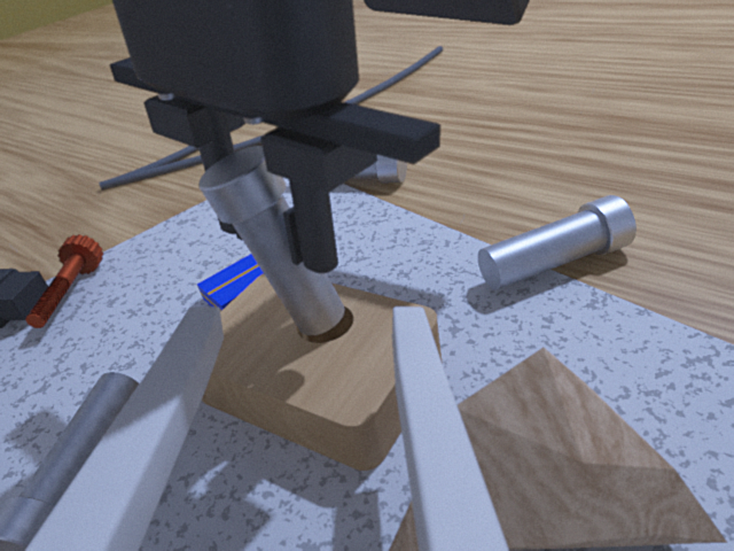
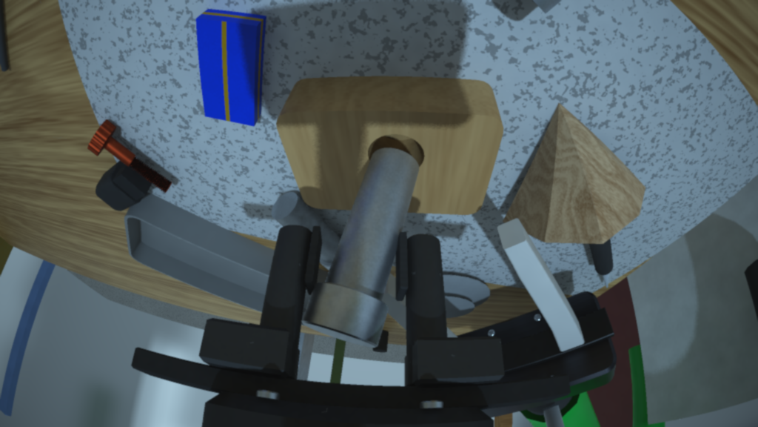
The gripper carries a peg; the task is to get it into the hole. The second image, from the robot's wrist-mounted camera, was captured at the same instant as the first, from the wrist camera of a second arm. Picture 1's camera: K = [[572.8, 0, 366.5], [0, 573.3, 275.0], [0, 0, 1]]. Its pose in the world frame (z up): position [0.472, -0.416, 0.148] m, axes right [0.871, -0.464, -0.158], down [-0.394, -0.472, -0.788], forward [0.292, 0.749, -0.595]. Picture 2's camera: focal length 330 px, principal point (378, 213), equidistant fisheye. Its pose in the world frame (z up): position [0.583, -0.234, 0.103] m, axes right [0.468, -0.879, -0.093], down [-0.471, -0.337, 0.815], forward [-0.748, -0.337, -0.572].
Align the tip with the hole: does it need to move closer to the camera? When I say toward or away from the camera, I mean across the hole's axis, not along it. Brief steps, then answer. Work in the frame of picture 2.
Picture 2: tip at (395, 164), hole at (395, 155)
Picture 1: tip at (321, 316), hole at (325, 322)
Let g be the gap along the axis, d the offset away from picture 2's camera, and s the offset to the right in picture 2
s ≈ -0.1 mm
In picture 2 it looks 3.0 mm out along the axis: 0.7 g + 0.71 d = 3.0
In picture 1 it looks 2.2 mm out along the axis: 0.76 g - 0.43 d - 0.48 s = 2.2
Solving: g = 3.4 mm, d = 0.9 mm
So: yes

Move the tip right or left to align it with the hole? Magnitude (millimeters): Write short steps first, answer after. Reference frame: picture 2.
Tip at (395, 164), hole at (395, 155)
Gap along the axis ≈ 3.3 mm
Pushed straight in, it lands at (395, 157)
Its miss has a component of 0.2 px left
Scale that way ≈ 2.86 px/mm
Offset = 0.2 / 2.86 = 0.1 mm
So: 0.1 mm right

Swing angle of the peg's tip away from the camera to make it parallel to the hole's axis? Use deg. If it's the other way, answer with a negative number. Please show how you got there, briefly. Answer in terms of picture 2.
If it were straight, the peg would be seen about 46° from end-on
It's seen about 54° from end-on
Its tail end leans 54 - 46 = 8° farther from the camera, so its tip points closer to the camera
So: 8

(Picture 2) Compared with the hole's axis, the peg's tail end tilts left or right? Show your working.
Tip at (395, 164)
50 mm back along its center line: (349, 304)
If it were straight, that would be at (382, 304)
The difference has a component of 34.2 px left
At about 3.69 px/mm, that's 34.2 / 3.69 = 9.3 mm
Its tail end leans asin(9.3 / 50) = 11° that way, so its tip points right
So: left
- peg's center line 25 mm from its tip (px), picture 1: (287, 260)
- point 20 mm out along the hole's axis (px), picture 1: (312, 276)
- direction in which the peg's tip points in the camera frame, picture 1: [0.37, 0.75, 0.55]
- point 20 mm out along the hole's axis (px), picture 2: (392, 201)
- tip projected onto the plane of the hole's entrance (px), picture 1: (323, 324)

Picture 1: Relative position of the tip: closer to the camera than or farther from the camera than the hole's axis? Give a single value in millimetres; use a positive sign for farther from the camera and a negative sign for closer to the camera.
-0.6
